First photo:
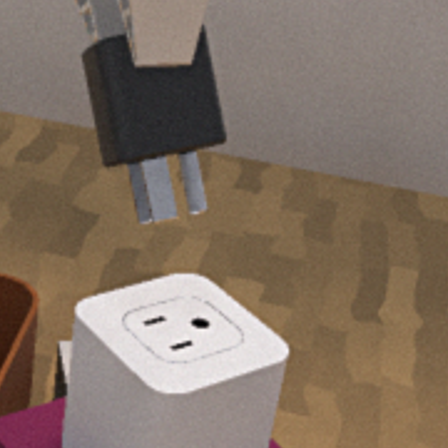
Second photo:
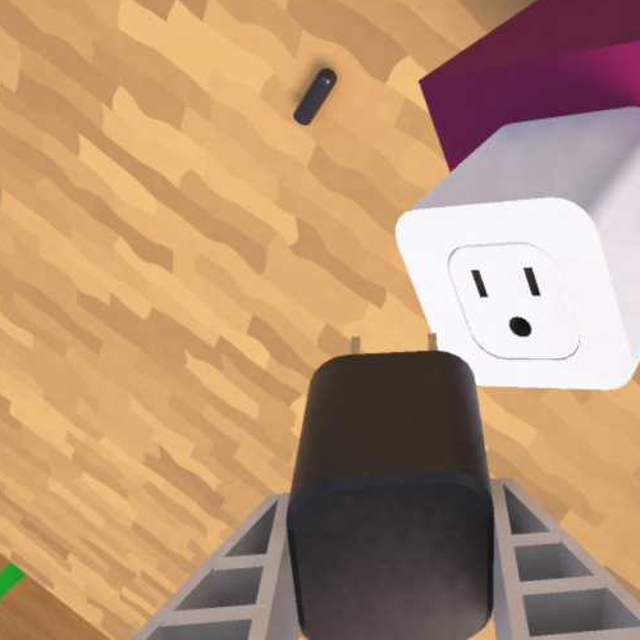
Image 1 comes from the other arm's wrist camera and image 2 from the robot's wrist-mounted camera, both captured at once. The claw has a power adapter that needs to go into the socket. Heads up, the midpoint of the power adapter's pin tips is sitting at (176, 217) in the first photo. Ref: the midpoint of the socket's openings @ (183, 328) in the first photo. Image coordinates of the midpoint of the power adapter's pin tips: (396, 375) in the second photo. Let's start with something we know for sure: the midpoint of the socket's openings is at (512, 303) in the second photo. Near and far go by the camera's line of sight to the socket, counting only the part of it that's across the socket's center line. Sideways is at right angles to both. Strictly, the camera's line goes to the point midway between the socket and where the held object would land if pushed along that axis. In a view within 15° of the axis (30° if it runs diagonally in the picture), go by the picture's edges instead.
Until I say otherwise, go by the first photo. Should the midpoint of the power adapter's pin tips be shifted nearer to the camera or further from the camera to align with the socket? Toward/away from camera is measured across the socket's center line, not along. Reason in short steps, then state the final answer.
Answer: The first photo: tip at (176, 217), socket at (183, 328)
The second photo: tip at (396, 375), socket at (512, 303)
Let g be the gap along the axis, d the offset away from the first photo's camera, and s the offset to the right in the first photo
s ≈ -6.0 mm
In the first photo it looks 27.4 mm out along the axis: 0.83 g + 0.56 d + 0.01 s = 27.4
In the second photo it looks -8.2 mm across the axis (right is positive): 0.99 d + 0.13 s = -8.2
Solving: g = 38.1 mm, d = -7.5 mm
=> further
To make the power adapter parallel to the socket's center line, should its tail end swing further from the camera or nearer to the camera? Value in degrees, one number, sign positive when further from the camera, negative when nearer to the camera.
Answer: -26
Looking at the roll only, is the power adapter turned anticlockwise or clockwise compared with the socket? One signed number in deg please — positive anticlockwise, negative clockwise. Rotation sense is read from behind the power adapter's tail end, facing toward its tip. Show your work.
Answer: Across its tip, its midline runs from (146, 223) to (207, 211)
Matched to the socket, that would run from (150, 223) to (202, 211)
So it's rolled about 17° clockwise
=> -17
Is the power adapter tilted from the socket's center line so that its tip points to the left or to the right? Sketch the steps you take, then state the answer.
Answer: Tip at (176, 217)
30 mm back along its center line: (153, 100)
If it were straight, that would be at (192, 109)
The difference has a component of 41.2 px to the left
At about 4.06 px/mm, that's 41.2 / 4.06 = 10.1 mm
Its tail end leans asin(10.1 / 30) = 20° that way, so its tip points to the right
=> right
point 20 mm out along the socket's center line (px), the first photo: (193, 266)
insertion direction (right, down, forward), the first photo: [-0.09, 0.87, 0.49]
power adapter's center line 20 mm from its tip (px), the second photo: (395, 445)
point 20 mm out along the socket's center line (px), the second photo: (469, 359)
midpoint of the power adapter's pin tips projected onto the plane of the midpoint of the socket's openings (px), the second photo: (492, 265)
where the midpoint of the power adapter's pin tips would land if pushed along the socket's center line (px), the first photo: (158, 340)
